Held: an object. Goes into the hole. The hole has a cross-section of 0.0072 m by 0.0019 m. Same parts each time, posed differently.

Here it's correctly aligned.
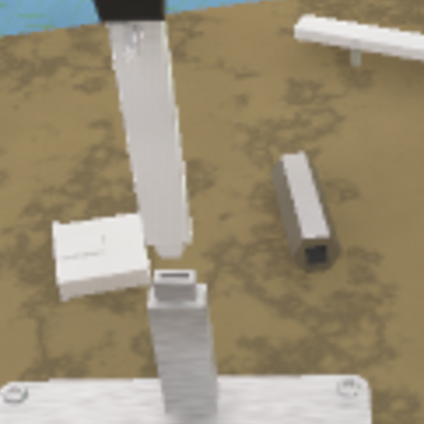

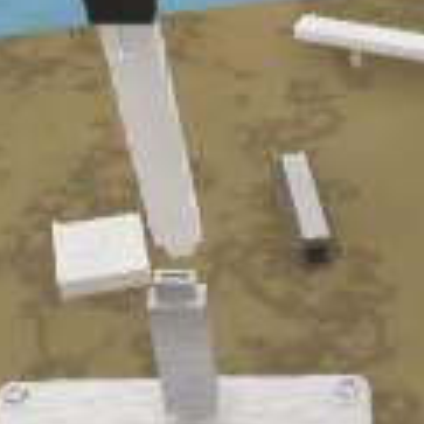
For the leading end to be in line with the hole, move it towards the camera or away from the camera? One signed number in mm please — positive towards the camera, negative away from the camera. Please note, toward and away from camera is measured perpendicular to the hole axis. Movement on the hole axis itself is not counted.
-3
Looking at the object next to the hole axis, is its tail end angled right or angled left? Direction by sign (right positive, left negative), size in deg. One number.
-4
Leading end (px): (182, 255)
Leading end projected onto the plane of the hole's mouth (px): (185, 281)
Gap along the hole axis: 8 mm

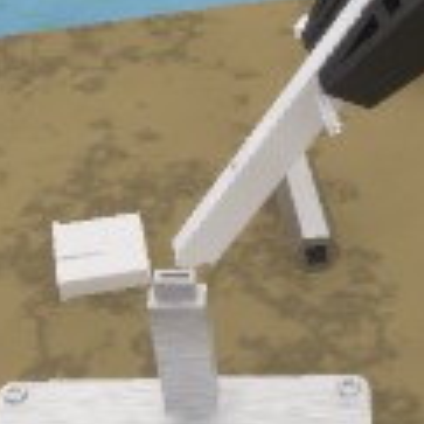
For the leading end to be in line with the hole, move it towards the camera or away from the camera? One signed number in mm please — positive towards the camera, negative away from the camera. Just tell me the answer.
0
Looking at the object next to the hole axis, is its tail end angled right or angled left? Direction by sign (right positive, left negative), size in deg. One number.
34
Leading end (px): (183, 266)
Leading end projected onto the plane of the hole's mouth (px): (184, 276)
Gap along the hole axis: 3 mm

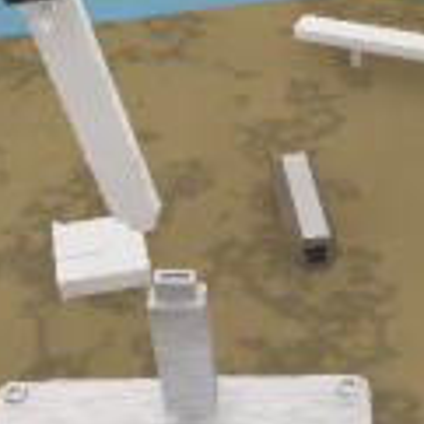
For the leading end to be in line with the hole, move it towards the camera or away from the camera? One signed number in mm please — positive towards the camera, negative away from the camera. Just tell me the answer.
5
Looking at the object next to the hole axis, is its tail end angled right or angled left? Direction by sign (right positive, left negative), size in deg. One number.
-11
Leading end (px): (145, 230)
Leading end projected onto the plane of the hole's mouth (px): (151, 266)
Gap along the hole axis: 11 mm

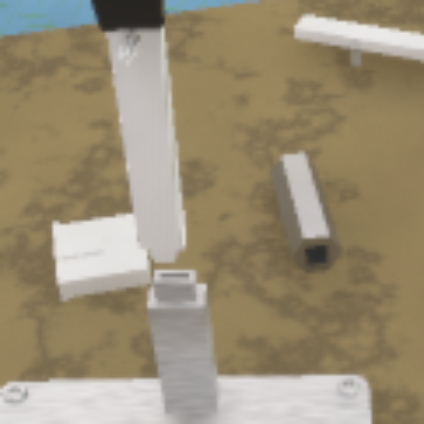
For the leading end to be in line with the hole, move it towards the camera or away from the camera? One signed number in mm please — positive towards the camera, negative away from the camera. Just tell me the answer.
2
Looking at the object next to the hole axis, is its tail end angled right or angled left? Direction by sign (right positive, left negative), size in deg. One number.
1
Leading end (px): (164, 261)
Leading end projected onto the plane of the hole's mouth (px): (166, 271)
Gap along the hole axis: 3 mm

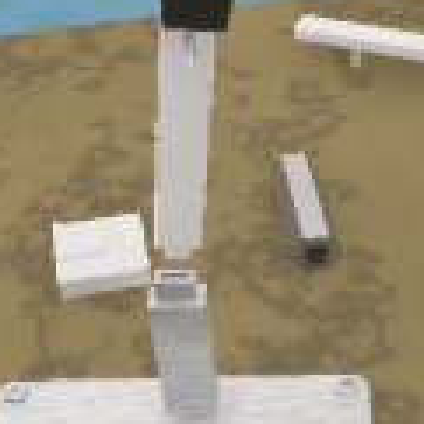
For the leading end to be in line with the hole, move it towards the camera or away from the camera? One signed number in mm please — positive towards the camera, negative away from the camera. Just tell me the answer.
0
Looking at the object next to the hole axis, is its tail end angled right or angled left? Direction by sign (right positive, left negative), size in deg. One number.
8
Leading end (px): (176, 258)
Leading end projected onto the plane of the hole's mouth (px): (179, 276)
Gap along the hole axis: 5 mm

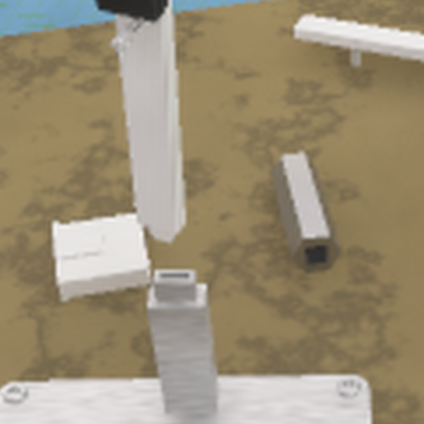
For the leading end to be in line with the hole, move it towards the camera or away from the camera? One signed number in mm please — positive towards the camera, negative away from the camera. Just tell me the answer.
7
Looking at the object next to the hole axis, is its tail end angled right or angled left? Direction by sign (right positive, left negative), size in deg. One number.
3
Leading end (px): (163, 239)
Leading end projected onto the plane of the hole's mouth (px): (165, 258)
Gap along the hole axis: 6 mm

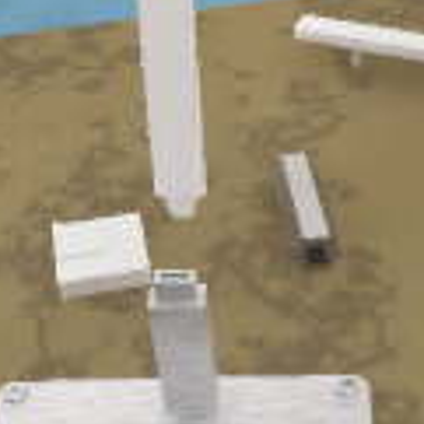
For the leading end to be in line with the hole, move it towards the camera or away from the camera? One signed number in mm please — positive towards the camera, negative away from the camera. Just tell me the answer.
-1
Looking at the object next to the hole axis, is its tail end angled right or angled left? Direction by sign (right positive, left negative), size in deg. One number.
3
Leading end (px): (182, 216)
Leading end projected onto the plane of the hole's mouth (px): (190, 275)
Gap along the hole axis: 17 mm
